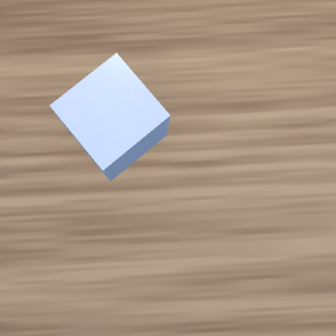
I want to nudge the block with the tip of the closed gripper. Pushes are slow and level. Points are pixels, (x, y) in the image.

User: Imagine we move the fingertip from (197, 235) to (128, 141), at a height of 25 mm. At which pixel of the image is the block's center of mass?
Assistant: (113, 121)

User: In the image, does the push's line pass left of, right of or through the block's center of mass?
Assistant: Through it

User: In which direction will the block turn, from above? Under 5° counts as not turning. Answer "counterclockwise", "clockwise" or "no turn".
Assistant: no turn
